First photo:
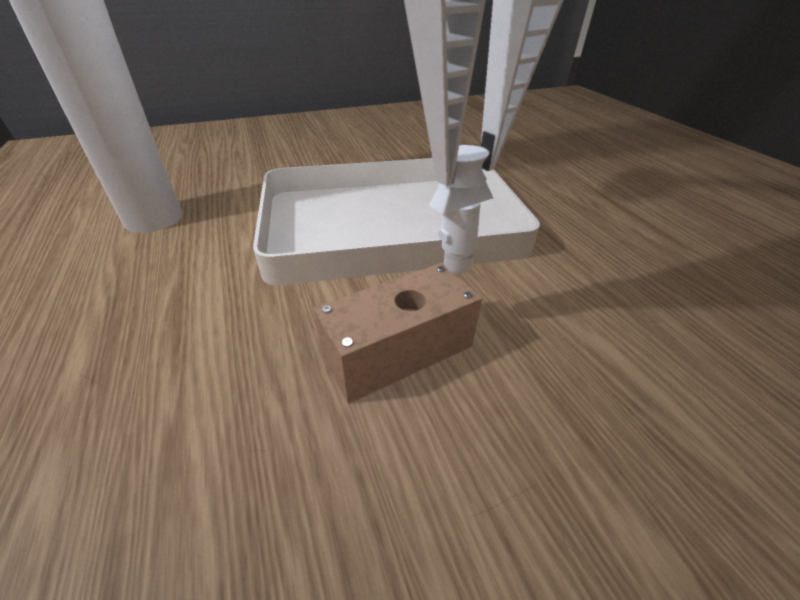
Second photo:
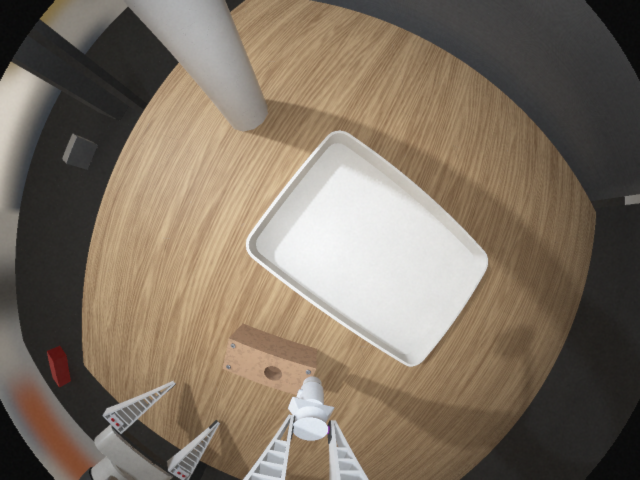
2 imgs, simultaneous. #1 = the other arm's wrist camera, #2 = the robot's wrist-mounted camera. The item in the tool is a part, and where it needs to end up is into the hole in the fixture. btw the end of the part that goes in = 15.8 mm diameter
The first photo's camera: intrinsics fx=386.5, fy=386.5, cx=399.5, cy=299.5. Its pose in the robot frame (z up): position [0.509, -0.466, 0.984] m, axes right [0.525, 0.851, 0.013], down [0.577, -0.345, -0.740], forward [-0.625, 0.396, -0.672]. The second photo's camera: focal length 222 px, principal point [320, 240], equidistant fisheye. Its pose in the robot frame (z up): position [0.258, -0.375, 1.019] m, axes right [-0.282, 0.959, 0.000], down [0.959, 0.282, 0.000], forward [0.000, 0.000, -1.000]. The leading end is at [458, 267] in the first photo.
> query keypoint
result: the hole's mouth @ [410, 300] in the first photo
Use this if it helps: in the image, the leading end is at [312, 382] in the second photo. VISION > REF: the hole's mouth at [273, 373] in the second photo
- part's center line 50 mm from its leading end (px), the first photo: [462, 181]
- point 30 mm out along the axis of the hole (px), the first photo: [412, 253]
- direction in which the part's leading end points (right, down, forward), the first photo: [0.05, 0.78, 0.62]
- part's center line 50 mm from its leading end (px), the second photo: [310, 417]
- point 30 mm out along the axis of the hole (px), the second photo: [266, 393]
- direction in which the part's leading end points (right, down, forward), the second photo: [-0.01, 0.09, 1.00]
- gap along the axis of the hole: 4.4 mm
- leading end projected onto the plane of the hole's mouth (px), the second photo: [312, 379]
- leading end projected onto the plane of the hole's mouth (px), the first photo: [457, 273]

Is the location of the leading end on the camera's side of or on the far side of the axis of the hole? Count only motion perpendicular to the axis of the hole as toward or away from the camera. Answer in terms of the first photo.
far side

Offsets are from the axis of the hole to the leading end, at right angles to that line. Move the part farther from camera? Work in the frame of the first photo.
No

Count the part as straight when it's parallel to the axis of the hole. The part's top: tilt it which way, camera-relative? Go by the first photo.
Toward the camera.

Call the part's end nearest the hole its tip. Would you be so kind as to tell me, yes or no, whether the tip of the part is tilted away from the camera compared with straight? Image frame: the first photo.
No

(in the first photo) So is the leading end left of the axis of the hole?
no

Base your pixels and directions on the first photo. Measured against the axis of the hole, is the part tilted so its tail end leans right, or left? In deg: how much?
left, 4 degrees
